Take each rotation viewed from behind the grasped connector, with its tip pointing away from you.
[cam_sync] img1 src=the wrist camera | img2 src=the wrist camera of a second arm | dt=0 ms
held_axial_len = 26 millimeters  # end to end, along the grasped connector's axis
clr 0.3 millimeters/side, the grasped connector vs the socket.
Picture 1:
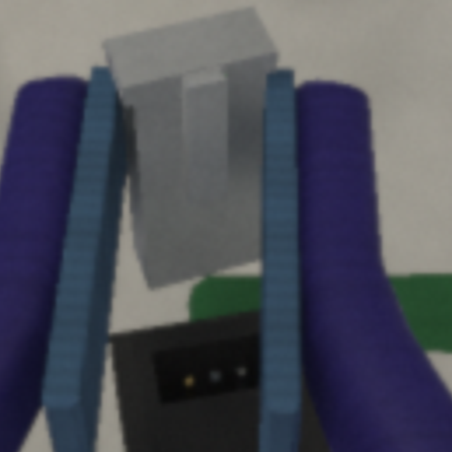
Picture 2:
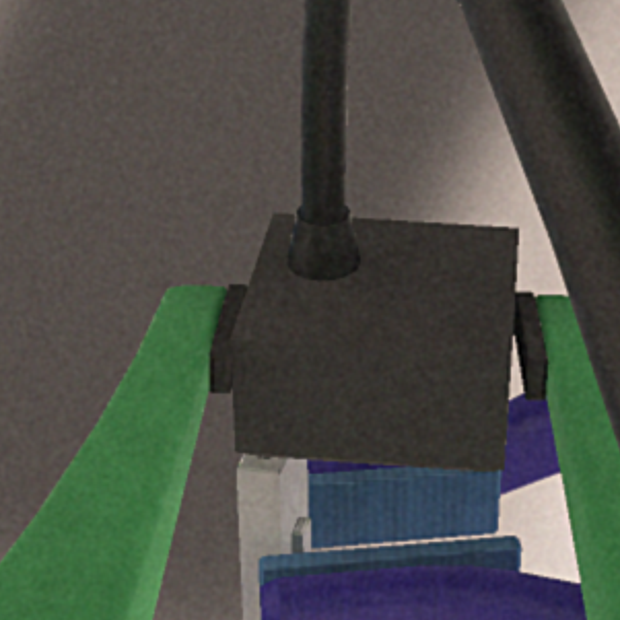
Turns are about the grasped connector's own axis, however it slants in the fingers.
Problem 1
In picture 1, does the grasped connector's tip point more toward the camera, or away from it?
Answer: away
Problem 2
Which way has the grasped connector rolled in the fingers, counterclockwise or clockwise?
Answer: counterclockwise
